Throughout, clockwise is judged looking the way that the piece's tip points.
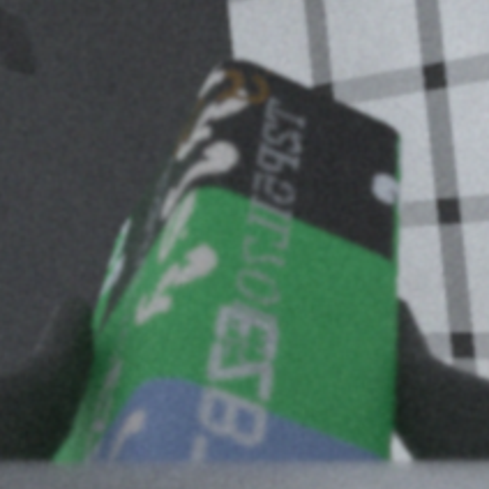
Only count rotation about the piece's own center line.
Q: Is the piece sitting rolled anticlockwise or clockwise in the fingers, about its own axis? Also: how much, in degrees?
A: 25° clockwise

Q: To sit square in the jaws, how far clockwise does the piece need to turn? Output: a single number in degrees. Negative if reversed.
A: -25

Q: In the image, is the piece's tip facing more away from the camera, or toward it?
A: away
